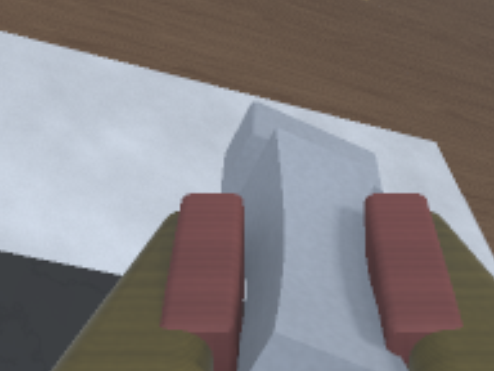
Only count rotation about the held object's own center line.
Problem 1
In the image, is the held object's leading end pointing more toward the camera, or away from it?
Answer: Away

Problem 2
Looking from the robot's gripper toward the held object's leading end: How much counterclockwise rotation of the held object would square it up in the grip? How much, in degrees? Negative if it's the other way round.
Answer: +26
